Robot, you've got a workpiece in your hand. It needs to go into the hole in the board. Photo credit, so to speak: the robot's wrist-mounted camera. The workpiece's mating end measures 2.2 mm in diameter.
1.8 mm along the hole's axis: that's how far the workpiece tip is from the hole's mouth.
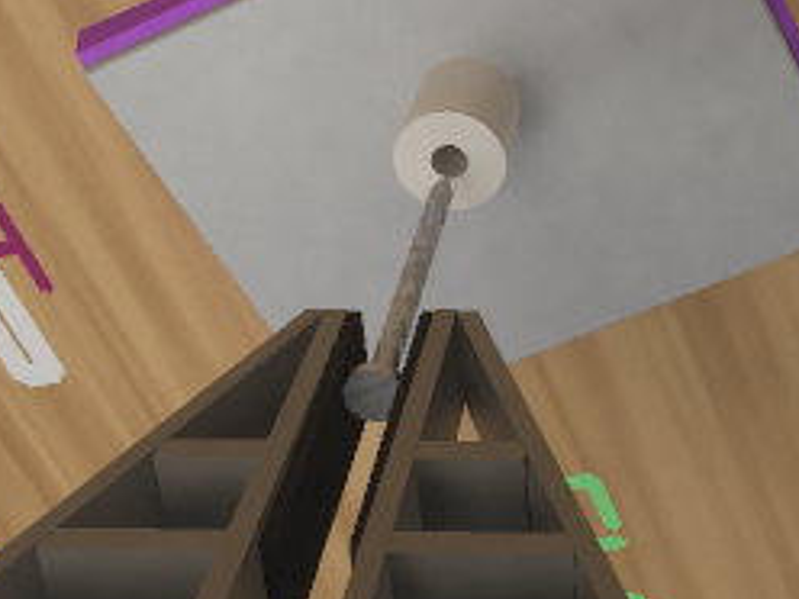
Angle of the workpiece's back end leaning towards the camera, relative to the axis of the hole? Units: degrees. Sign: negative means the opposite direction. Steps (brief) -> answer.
If it were straight, the workpiece would be seen about 32° from end-on
It's seen about 32° from end-on
Its back end leans 32 - 32 = 0°
Answer: 0
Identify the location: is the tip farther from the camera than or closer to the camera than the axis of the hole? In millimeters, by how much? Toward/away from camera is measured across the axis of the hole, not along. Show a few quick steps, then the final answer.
Tip at [447, 175], hole at [449, 161]
Gap along the axis ≈ 1.8 mm
Pushed straight in, it lands at [450, 166]
Its miss has a component of 4.7 px farther from the camera
Scale that way ≈ 8.78 px/mm
Offset = 4.7 / 8.78 = 0.5 mm
Answer: 0.5 mm farther
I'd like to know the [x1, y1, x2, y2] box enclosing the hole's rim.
[430, 144, 468, 178]
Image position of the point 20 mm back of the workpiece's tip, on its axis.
[407, 297]
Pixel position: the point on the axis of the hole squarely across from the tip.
[446, 170]
